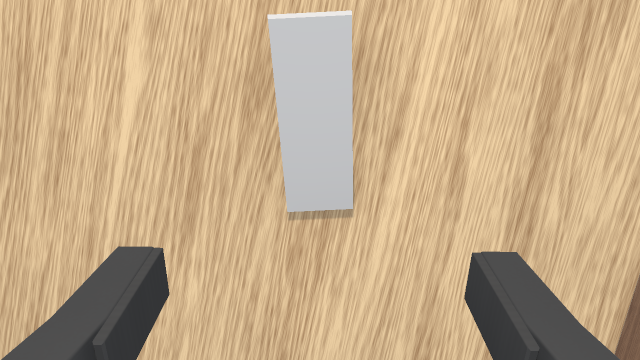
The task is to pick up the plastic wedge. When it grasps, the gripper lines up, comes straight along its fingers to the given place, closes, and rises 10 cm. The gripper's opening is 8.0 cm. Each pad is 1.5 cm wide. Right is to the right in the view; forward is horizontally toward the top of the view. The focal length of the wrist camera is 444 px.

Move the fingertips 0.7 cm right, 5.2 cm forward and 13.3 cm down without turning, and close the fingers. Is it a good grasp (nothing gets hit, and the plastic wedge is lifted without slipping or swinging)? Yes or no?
Yes

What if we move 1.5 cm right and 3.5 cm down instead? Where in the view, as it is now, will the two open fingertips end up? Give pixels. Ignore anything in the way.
(244, 236) and (477, 240)

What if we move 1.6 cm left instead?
(106, 271) and (407, 275)
